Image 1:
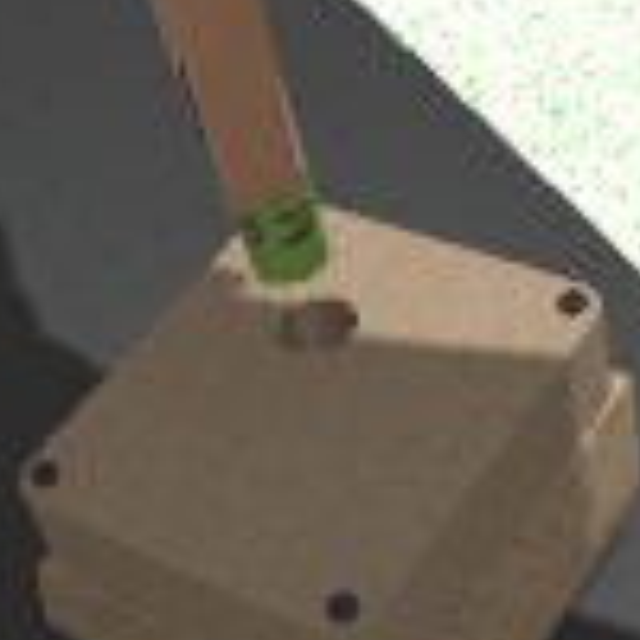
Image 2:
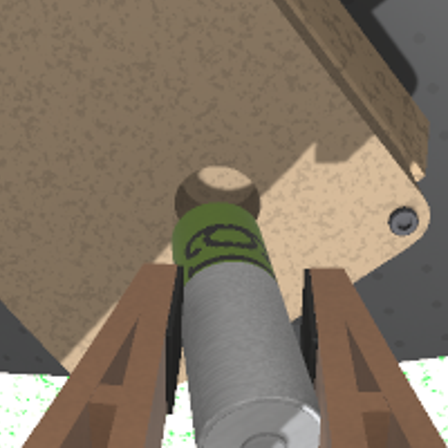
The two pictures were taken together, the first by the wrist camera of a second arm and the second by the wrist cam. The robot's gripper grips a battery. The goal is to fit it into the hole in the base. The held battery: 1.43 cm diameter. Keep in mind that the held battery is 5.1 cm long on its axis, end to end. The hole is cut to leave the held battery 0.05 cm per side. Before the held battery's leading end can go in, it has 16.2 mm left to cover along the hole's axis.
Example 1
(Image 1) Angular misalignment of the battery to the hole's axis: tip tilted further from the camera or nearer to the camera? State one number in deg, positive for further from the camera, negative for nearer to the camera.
-7
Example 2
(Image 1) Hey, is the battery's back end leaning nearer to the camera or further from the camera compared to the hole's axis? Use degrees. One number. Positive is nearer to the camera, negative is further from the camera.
-7
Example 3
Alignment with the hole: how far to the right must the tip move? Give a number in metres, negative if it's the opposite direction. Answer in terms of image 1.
0.001
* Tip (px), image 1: [292, 263]
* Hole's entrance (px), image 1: [317, 324]
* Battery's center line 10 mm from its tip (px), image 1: [278, 217]
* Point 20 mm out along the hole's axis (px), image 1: [294, 244]
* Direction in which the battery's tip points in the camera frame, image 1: [0.25, 0.76, 0.60]
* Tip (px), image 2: [216, 240]
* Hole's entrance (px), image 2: [217, 204]
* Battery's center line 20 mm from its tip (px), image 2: [230, 306]
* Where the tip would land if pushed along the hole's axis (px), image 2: [218, 198]
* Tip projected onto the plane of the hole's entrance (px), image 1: [310, 326]
